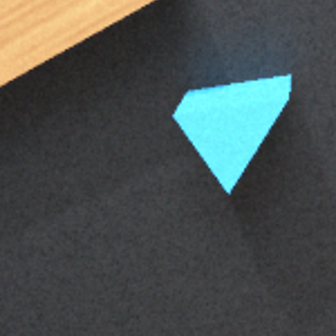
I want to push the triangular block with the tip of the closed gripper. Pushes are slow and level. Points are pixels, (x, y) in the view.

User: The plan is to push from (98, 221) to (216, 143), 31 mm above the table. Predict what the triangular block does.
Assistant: It slides along with almost no turn.
